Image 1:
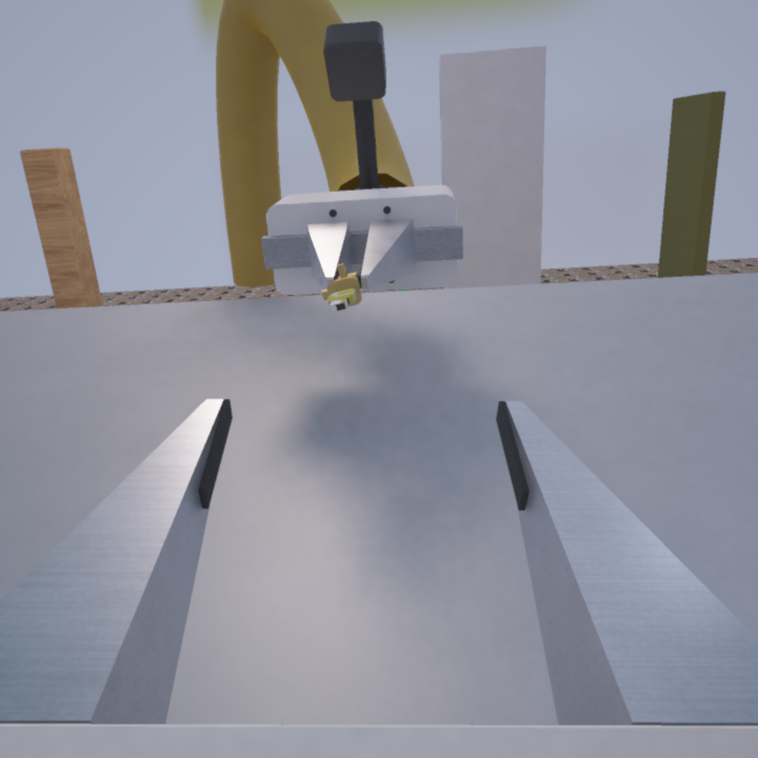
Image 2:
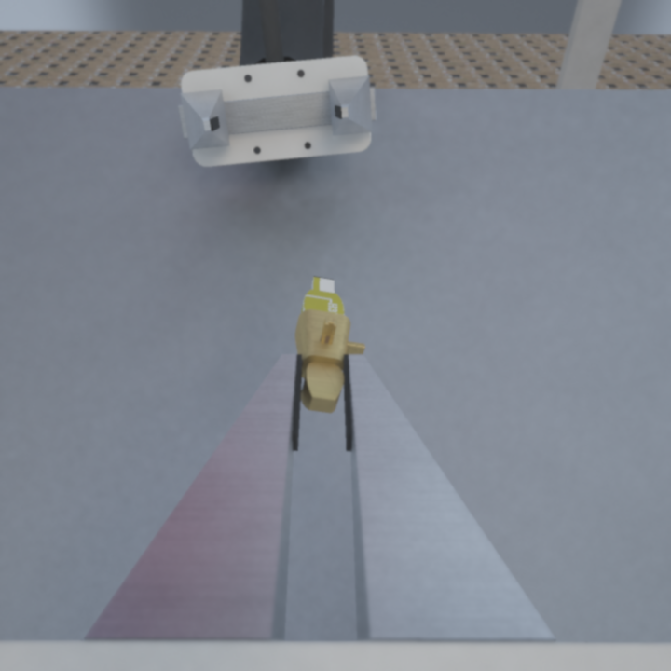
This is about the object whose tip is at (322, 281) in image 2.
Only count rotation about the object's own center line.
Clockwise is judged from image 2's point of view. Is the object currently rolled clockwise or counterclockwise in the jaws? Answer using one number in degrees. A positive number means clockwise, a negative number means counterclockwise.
11
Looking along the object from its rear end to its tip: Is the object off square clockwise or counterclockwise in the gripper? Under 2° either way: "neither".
clockwise
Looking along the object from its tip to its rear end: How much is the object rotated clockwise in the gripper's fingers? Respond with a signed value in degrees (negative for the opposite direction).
-11
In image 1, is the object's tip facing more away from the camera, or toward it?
toward
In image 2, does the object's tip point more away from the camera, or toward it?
away
